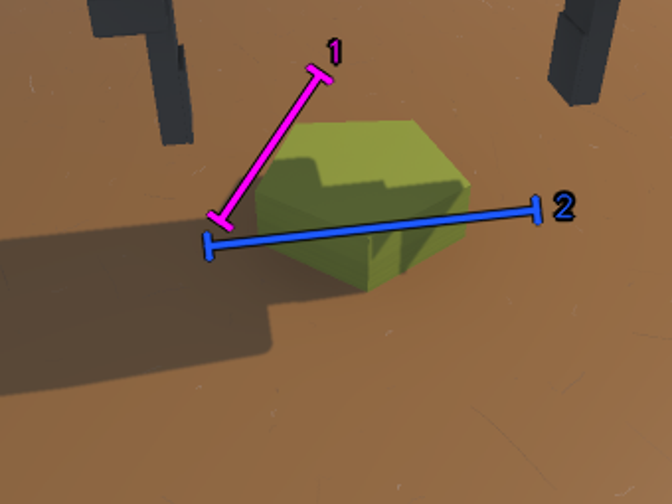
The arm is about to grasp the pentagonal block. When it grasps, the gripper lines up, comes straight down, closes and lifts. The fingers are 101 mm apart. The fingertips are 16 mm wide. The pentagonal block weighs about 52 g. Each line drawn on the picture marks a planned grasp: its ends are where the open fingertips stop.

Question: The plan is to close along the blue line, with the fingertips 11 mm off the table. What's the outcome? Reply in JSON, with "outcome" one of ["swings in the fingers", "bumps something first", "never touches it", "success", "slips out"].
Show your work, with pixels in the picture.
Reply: Open fingertips: [208, 246] and [536, 210]
Way in: clear.
The fingers overlap it by 10 mm from their tips.
Width at the pads: 50 mm
Once gripped, the pads press on it about 20° from head-on.
Weight: about 52 g
Center of mass: [359, 194], 18 mm horizontally from the middle of where it's gripped
The pads can hold that.
Answer: {"outcome": "success"}
